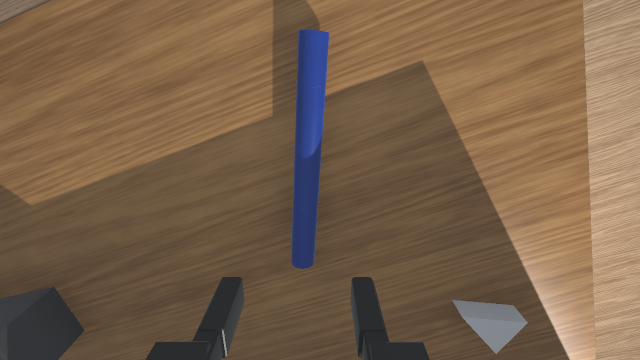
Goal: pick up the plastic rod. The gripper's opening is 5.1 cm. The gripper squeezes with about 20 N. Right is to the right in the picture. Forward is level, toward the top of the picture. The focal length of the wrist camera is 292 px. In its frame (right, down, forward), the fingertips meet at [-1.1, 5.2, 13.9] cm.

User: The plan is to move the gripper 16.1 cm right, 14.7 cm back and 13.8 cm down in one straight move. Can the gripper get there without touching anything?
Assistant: No

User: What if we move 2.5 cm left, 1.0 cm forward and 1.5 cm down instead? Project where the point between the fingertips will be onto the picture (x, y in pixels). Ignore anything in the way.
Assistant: [249, 254]

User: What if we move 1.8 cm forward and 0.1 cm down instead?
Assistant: [296, 256]

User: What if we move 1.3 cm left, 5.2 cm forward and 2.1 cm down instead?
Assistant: [270, 172]

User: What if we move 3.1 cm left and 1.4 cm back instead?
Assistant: [234, 313]

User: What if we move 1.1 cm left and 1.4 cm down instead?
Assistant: [278, 270]

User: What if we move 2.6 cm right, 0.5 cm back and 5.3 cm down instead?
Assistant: [343, 239]

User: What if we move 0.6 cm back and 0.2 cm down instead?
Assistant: [297, 296]

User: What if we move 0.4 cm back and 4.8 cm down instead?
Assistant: [302, 241]
